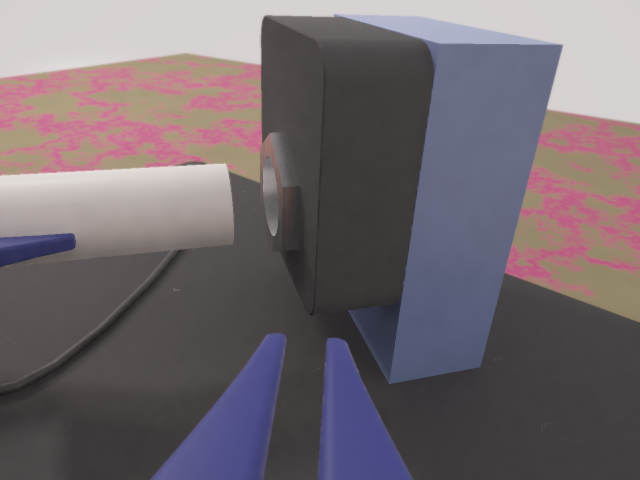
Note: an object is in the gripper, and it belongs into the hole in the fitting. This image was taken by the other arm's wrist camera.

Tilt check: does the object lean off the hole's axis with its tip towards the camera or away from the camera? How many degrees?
0°
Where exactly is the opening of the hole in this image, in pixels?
(270, 196)
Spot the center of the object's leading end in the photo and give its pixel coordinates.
(228, 204)
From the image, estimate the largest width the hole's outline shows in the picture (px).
80 px
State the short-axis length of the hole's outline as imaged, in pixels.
14 px
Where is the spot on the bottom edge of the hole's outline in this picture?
(273, 235)
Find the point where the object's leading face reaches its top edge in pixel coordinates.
(224, 163)
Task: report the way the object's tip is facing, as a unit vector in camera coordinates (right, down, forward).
[0.96, -0.10, 0.27]
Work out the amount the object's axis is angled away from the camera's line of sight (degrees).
85°
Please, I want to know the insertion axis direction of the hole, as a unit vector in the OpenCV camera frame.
[0.96, -0.10, 0.27]
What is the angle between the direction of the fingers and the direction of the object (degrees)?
0°
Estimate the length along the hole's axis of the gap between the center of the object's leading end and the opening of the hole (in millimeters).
19.0 mm
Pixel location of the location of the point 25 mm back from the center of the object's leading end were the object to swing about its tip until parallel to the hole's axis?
(168, 208)
